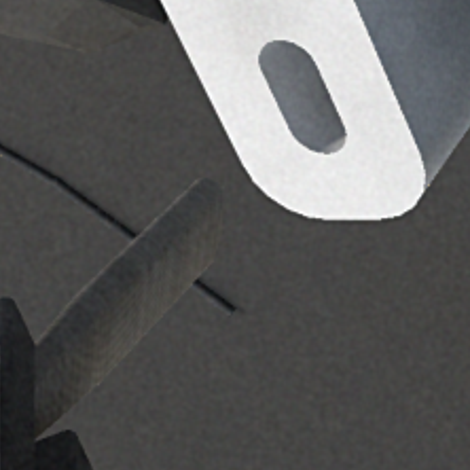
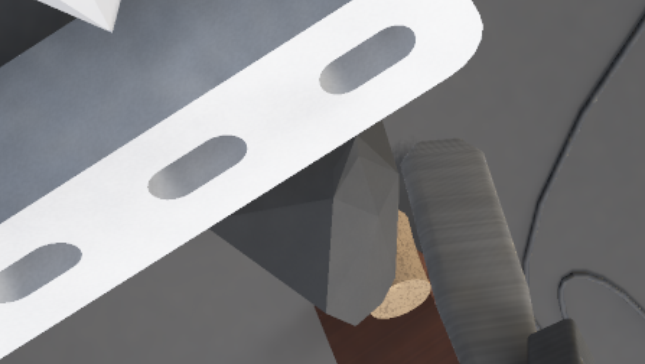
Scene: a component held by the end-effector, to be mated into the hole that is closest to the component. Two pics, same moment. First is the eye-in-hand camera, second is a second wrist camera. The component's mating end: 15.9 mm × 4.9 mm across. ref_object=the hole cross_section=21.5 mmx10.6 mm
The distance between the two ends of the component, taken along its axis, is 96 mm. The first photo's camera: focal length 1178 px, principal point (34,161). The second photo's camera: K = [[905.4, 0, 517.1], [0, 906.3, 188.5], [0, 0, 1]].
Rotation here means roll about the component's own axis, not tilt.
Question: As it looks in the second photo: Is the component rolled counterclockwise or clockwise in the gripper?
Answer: clockwise
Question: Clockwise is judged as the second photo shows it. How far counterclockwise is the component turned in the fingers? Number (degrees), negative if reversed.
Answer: -31
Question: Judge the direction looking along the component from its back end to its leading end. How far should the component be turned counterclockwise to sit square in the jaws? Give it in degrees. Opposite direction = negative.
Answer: 31
